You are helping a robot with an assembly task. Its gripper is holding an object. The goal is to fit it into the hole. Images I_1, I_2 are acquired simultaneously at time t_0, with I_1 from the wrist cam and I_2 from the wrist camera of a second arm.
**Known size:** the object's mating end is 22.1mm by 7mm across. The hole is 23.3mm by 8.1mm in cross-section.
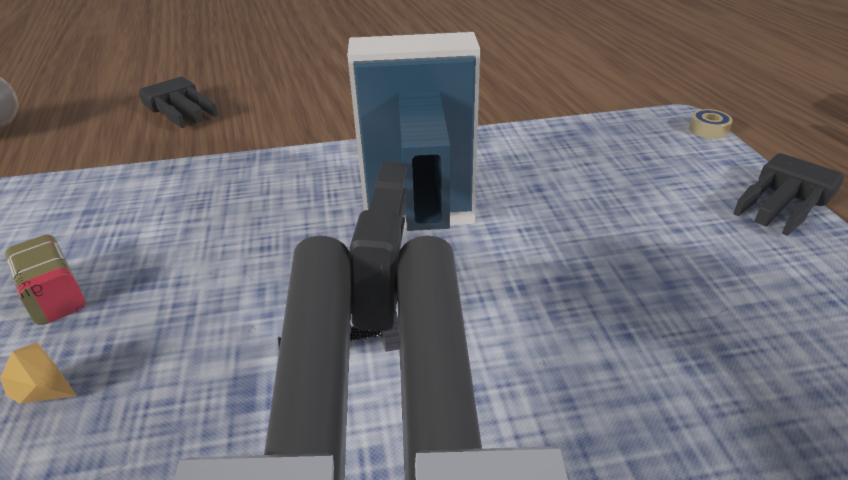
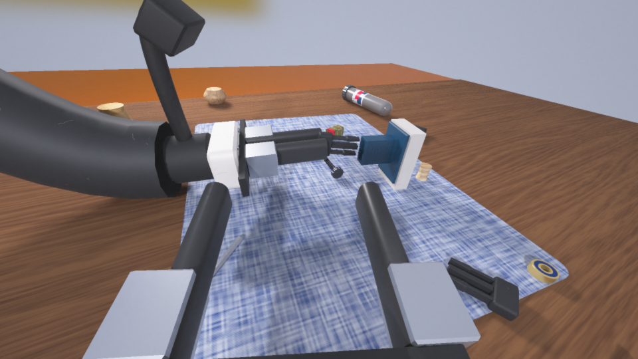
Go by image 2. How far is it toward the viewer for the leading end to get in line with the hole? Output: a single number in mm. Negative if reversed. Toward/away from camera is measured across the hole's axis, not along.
8
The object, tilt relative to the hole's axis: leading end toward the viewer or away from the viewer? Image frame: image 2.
toward
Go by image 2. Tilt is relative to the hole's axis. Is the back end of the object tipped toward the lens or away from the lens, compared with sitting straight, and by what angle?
Away from the lens, 5.0°
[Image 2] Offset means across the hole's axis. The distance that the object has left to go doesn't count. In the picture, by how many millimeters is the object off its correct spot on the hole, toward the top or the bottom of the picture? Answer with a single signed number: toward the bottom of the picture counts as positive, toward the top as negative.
-5 mm
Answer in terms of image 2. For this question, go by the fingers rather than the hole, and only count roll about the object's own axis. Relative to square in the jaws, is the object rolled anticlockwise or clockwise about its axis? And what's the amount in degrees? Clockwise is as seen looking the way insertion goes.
0.2° clockwise
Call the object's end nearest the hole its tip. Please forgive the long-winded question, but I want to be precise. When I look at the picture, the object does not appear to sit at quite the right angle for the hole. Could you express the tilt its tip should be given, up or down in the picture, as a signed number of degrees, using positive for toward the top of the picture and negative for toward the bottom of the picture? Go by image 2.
+6.4°
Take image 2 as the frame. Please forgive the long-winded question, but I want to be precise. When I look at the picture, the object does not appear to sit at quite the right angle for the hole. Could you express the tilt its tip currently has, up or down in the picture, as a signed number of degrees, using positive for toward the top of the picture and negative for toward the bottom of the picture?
-6.4°
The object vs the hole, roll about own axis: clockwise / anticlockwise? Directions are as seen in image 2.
clockwise
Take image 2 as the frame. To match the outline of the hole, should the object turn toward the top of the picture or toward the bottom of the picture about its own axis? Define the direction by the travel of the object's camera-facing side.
up
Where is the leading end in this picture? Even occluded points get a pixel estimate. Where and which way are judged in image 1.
(393, 193)
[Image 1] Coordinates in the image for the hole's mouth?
(427, 190)
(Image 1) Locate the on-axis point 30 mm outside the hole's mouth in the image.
(435, 256)
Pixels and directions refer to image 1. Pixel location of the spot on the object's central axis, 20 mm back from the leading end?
(384, 232)
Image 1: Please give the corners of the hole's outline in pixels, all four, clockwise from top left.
(411, 155), (441, 154), (441, 222), (414, 223)
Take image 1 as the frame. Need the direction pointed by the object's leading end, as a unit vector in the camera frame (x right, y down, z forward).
[0.07, -0.57, 0.82]
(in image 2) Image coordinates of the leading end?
(357, 146)
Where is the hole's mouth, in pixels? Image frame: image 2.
(361, 150)
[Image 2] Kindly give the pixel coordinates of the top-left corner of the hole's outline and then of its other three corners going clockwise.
(361, 138), (364, 142), (360, 162), (358, 158)
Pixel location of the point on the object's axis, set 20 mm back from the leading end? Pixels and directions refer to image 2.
(339, 145)
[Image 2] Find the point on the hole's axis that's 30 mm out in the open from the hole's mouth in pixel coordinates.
(334, 152)
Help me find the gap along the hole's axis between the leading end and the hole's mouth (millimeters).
1
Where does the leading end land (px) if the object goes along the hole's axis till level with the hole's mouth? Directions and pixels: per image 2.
(358, 146)
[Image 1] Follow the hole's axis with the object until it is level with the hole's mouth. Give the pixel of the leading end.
(393, 191)
